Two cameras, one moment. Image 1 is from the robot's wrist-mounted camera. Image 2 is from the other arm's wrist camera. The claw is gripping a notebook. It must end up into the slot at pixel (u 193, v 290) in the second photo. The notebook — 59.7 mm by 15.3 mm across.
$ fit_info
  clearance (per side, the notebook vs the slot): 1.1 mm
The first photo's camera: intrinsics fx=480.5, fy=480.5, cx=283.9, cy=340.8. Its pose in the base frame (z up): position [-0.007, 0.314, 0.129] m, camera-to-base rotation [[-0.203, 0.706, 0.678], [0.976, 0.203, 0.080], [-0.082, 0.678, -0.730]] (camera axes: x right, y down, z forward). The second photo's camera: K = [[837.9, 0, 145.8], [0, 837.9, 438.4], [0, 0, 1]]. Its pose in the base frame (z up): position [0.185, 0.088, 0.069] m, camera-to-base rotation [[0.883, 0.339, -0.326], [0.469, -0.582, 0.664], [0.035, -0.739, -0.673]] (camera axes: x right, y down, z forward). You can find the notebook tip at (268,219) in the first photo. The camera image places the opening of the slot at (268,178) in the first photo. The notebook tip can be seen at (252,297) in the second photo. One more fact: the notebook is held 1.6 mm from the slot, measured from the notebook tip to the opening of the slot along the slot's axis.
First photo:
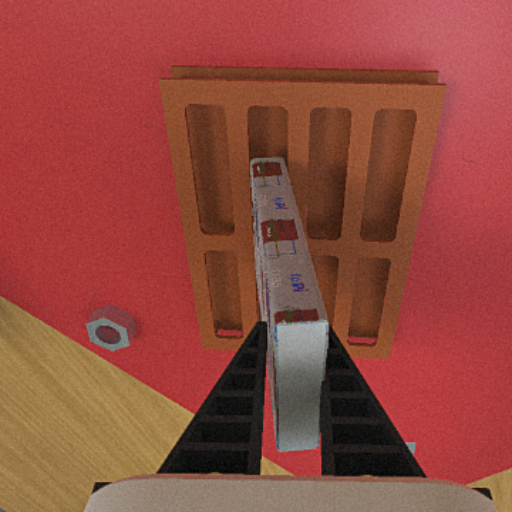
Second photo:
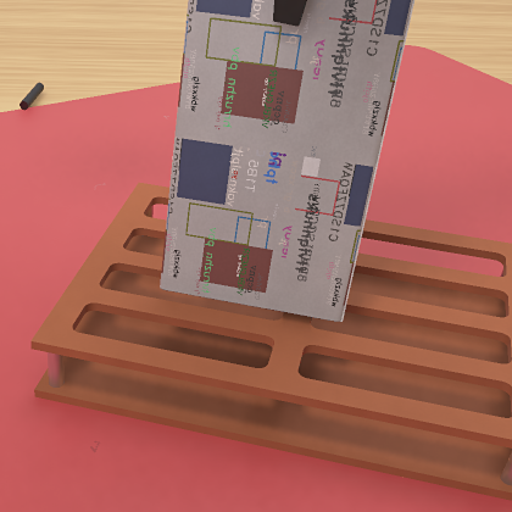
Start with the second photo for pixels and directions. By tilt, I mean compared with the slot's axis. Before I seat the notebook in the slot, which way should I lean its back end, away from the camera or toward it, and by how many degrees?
Toward the camera, by 11 degrees.
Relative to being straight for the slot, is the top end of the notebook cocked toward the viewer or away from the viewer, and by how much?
Away from the viewer, 11°
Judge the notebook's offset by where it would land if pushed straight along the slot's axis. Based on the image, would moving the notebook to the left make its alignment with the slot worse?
No
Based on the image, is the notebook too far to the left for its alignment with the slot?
No
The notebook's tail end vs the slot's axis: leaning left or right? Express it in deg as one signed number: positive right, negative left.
2
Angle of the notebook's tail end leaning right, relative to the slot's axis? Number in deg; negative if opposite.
2
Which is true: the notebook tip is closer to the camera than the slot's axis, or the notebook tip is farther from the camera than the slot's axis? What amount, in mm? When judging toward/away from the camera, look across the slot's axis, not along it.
closer, 3 mm
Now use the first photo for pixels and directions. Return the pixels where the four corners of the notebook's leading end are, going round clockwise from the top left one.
(249,158), (284,156), (284,269), (255,271)
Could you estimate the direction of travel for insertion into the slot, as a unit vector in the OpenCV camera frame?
[0.08, -0.68, 0.73]
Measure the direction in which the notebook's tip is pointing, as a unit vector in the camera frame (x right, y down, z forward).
[-0.11, -0.67, 0.73]
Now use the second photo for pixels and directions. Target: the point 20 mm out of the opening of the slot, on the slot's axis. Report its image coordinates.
(197,236)
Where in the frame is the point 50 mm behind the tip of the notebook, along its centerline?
(277,139)
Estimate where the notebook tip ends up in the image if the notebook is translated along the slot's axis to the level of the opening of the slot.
(251,301)
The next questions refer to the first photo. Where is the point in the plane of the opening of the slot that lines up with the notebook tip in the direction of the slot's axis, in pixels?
(269,217)
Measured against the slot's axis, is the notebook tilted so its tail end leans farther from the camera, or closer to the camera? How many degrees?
closer, 3°
